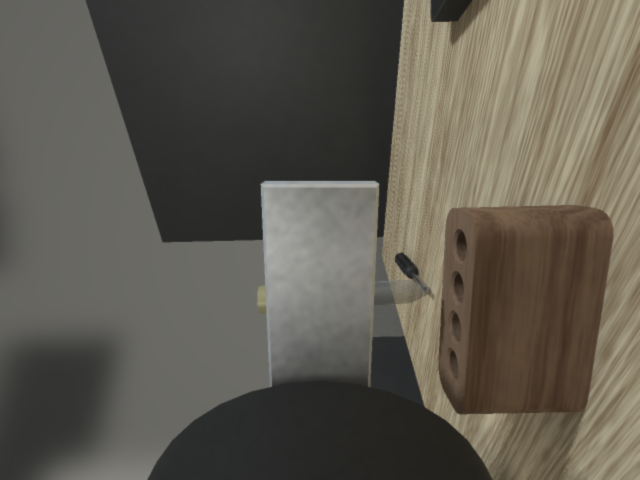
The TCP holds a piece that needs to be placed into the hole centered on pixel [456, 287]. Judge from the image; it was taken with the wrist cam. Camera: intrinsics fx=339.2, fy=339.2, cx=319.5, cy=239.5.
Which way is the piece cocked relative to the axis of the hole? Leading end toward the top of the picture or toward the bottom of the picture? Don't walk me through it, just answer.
Up

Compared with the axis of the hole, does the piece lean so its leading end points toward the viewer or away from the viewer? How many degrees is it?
1 degree toward

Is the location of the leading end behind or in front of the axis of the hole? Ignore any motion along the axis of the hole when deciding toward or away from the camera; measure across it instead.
Behind

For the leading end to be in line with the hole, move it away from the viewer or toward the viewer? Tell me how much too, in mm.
15.7 mm toward
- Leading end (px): (430, 290)
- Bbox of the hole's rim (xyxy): [451, 273, 462, 302]
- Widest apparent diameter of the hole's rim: 29 px
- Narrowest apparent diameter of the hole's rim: 11 px
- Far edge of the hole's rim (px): (451, 288)
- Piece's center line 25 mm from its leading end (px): (380, 293)
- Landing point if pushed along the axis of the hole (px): (444, 289)
